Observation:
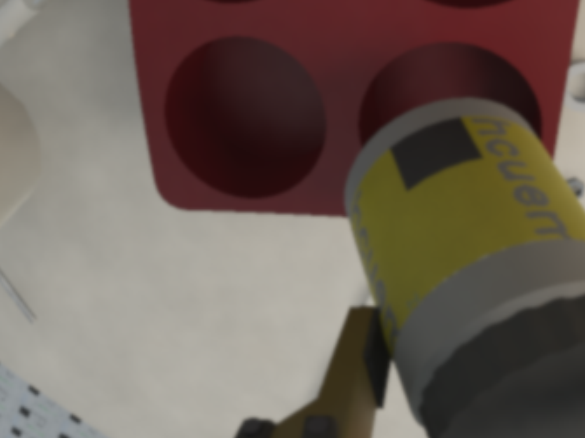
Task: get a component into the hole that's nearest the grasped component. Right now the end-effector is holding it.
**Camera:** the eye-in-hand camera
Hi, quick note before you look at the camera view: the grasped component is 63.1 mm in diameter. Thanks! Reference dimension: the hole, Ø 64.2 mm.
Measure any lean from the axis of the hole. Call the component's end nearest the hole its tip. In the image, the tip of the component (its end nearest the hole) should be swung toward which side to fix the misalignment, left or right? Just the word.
right
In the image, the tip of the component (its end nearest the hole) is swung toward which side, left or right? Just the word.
left
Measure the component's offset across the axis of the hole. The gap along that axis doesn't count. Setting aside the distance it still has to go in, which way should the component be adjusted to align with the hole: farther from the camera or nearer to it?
Nearer
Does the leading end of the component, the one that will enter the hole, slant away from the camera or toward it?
toward
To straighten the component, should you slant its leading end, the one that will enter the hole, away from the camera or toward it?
away
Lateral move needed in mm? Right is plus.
-1.0 mm
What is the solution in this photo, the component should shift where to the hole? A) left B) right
A
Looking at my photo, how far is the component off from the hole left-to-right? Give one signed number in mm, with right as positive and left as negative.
+1.0 mm
